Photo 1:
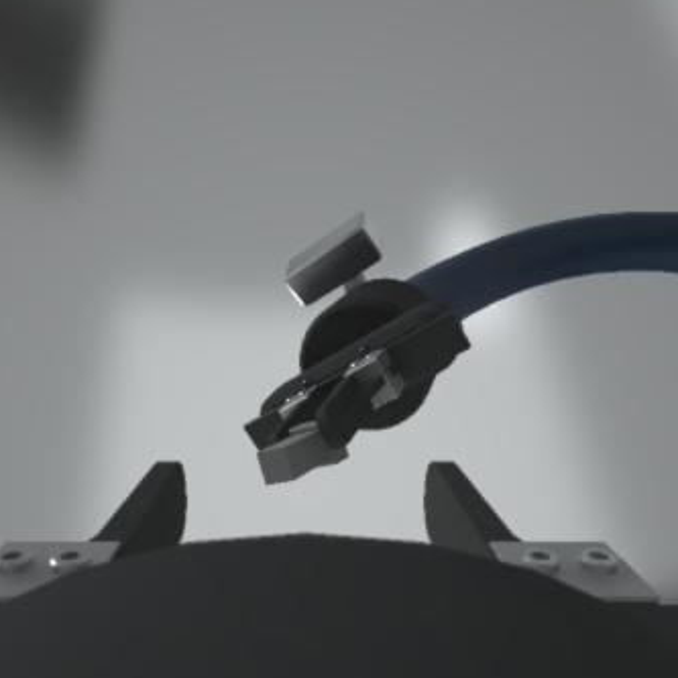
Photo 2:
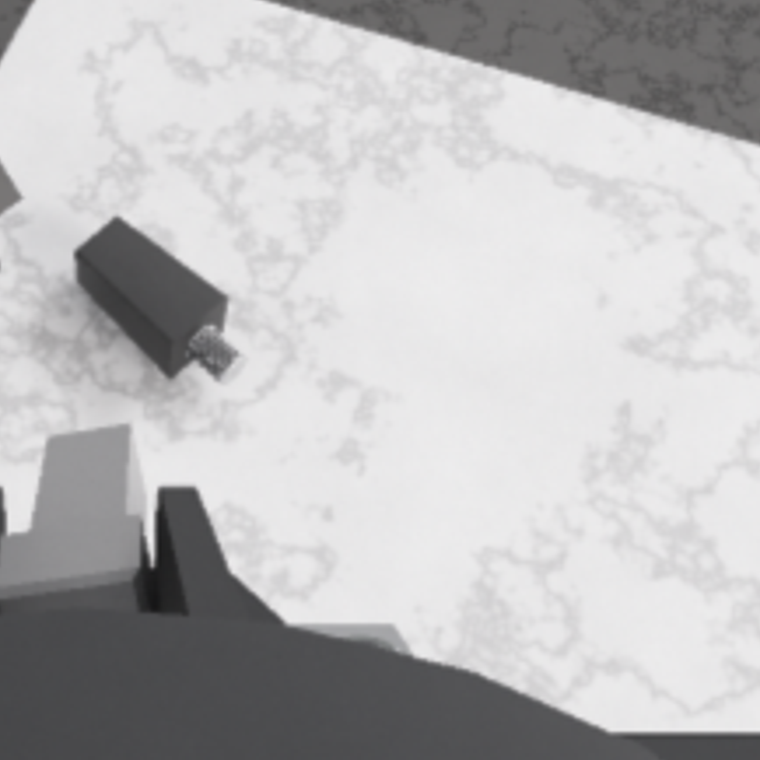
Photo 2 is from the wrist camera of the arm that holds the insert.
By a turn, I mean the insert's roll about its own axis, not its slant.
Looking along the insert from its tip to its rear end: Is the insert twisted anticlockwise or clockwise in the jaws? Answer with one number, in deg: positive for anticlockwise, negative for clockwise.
-12.5
